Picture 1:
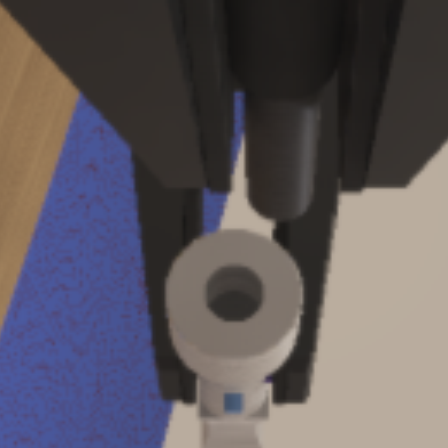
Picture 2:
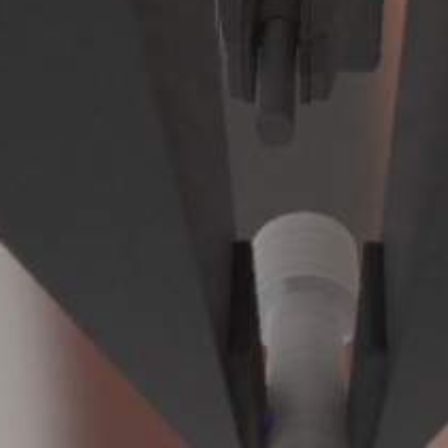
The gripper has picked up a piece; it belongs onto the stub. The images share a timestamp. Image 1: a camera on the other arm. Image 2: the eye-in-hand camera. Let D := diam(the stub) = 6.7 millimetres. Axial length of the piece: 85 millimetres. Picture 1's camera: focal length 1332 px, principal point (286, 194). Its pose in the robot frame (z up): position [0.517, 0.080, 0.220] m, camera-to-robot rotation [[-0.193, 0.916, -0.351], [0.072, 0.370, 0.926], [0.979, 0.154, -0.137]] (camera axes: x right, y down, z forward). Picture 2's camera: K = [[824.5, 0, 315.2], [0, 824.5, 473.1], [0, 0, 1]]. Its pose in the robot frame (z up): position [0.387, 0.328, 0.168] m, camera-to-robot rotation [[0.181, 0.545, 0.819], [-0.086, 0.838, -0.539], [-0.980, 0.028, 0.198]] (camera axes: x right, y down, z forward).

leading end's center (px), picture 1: (234, 293)
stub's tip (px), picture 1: (279, 190)
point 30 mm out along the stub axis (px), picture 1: (276, 278)
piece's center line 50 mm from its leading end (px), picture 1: (233, 382)
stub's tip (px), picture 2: (275, 130)
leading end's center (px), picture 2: (303, 254)
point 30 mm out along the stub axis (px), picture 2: (269, 249)
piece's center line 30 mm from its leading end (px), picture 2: (307, 405)
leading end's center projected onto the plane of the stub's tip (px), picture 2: (304, 142)
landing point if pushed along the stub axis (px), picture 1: (228, 210)
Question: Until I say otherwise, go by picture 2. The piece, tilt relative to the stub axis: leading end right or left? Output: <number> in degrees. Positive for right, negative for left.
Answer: -1
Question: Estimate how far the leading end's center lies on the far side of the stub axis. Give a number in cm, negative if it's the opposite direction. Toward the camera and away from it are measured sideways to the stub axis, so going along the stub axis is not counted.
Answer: 0.20
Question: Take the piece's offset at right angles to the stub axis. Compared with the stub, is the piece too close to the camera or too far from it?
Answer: Too far
